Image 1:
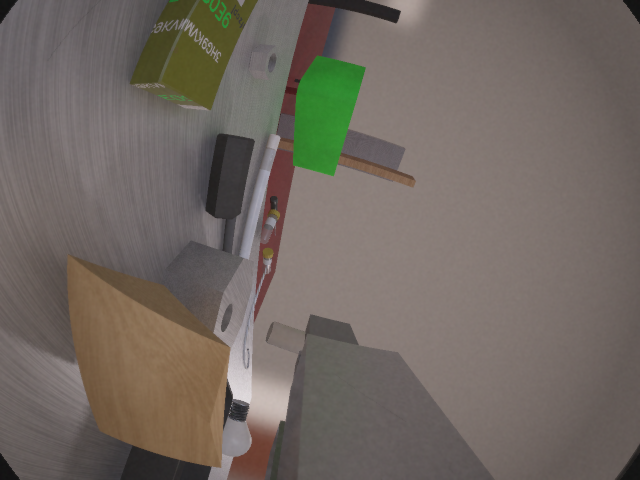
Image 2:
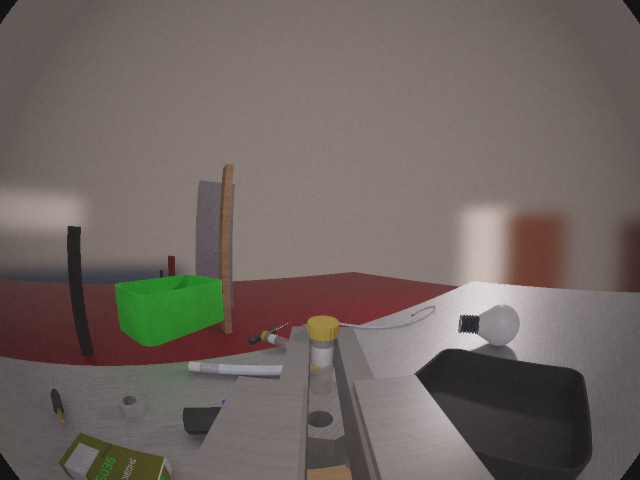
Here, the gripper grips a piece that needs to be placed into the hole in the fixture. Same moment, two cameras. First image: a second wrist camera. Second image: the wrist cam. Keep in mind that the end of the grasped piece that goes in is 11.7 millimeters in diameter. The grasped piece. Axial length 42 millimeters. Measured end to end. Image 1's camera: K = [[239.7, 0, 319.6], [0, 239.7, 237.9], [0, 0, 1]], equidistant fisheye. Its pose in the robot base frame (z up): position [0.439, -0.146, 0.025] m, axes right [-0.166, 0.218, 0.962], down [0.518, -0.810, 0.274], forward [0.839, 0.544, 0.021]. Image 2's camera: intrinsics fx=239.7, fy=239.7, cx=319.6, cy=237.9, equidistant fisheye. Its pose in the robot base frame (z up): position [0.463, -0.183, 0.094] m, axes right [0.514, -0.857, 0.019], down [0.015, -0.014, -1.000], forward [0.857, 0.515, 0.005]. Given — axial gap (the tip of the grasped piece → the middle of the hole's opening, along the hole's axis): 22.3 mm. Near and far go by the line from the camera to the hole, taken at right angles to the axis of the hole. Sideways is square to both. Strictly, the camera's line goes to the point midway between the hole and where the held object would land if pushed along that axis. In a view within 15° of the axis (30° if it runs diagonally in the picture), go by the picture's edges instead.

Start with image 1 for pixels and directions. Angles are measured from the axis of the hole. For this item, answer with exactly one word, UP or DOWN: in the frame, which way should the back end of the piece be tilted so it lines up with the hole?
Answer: UP
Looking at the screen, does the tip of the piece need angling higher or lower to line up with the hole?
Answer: Lower
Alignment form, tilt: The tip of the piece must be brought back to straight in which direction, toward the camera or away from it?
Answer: The tip must be brought back 6° toward the camera.
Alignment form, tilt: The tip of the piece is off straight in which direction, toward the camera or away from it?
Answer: The tip is off straight by 6° away from the camera.
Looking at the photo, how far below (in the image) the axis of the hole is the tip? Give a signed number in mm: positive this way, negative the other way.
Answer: -0.1
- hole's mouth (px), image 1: [227, 317]
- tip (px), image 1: [269, 331]
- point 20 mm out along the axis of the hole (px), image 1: [265, 330]
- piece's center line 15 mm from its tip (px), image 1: [299, 341]
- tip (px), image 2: [320, 389]
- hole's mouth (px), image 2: [319, 418]
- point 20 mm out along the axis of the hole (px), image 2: [320, 392]
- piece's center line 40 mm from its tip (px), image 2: [323, 324]
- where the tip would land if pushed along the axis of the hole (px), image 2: [319, 418]
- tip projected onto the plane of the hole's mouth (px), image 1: [227, 317]
